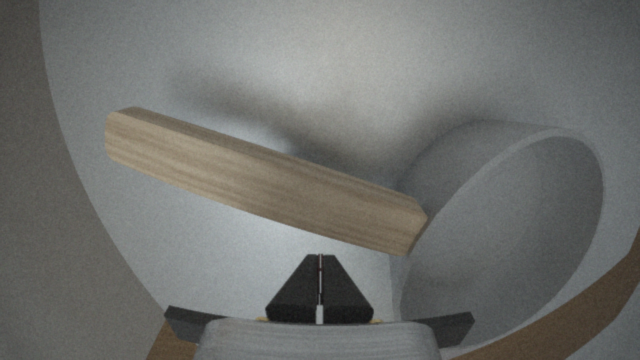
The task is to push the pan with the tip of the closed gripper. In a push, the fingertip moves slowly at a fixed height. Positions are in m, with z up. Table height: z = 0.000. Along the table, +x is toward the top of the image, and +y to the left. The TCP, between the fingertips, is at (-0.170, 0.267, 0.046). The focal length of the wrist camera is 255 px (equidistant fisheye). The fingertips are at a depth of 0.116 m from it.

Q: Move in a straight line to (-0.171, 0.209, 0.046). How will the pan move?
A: It slides along with almost no turn.

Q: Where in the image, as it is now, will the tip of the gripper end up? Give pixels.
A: (435, 256)

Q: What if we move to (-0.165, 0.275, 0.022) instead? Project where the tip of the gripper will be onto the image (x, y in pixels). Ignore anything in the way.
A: (307, 222)

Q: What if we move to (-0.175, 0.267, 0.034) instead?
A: (321, 251)

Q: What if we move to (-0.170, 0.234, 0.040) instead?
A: (387, 250)

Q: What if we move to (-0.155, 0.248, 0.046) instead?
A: (364, 233)

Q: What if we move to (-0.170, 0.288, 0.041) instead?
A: (277, 251)

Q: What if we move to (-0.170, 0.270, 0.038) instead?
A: (315, 248)
